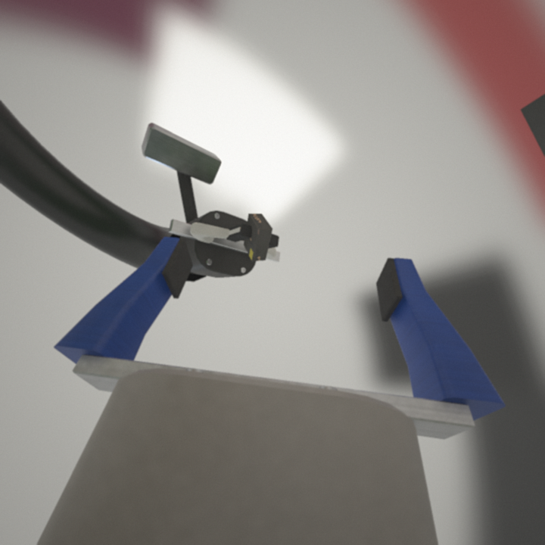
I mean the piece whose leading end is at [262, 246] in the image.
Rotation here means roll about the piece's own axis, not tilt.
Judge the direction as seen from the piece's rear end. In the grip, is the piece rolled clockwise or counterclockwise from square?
clockwise

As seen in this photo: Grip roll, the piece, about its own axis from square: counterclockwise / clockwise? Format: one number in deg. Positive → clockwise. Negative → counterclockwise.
-20.5

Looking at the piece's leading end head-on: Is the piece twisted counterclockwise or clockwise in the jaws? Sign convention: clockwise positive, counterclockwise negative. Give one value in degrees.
-20.5
